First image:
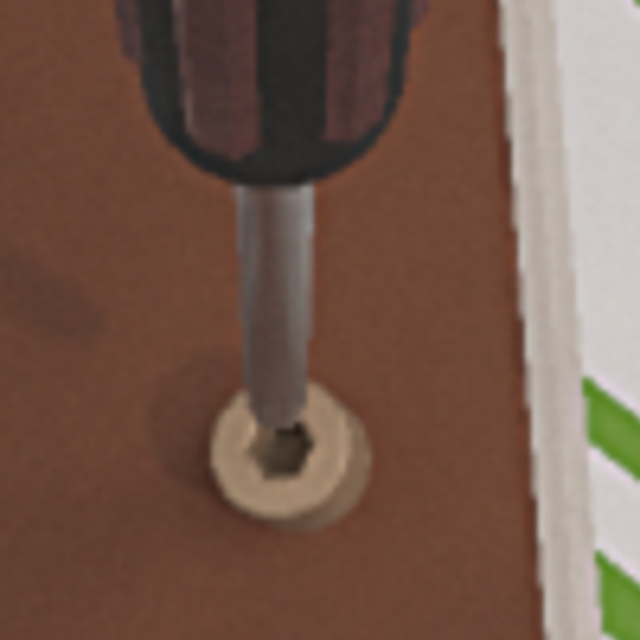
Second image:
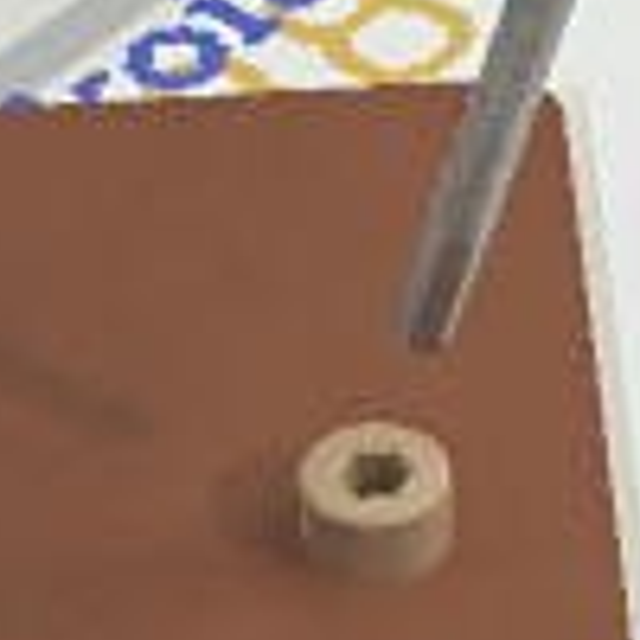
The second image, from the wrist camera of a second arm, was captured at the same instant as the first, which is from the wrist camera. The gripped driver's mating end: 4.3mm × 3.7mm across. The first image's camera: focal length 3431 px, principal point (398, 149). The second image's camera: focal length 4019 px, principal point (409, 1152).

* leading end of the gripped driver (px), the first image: (276, 404)
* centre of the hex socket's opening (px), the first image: (277, 446)
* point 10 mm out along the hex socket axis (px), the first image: (236, 417)
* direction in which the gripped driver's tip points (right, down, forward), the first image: [-0.03, 0.28, 0.96]
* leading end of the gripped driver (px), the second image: (419, 336)
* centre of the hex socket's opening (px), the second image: (373, 470)
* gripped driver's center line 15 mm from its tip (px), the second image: (480, 166)
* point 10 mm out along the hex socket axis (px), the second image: (368, 361)
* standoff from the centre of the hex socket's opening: 11.8 mm
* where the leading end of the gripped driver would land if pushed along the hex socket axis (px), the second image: (424, 466)
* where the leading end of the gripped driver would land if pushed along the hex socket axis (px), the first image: (323, 439)

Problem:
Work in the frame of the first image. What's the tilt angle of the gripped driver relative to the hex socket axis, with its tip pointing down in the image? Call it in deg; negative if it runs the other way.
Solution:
-1

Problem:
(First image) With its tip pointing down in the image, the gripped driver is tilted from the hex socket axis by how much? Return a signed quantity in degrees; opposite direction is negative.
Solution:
-1

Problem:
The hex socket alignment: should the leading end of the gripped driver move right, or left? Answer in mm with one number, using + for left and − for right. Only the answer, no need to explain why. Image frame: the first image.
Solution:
+3.6

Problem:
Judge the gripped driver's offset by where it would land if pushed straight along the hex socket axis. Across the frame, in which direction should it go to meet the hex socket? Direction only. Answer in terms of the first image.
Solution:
left

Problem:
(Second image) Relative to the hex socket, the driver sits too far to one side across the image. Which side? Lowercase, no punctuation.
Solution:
right

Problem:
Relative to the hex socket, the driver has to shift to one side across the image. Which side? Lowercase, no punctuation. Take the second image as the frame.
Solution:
left

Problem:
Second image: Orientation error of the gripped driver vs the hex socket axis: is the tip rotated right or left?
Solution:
left

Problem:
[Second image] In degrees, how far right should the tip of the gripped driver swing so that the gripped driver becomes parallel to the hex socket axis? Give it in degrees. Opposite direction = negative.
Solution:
+17
